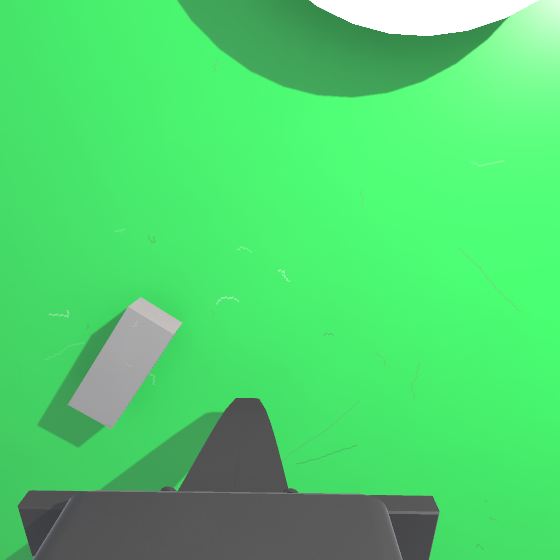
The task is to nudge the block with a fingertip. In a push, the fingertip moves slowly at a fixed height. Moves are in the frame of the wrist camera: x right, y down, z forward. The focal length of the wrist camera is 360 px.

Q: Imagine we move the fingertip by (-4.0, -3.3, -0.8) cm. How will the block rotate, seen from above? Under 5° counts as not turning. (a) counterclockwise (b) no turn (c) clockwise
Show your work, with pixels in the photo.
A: The push goes from (247, 402) to (151, 330).
In the photo, it goes mostly left.
The center of mass is at (126, 362).
The push's line passes above the center of mass.
Pushing left, above the center of mass, turns it counterclockwise.
Answer: a
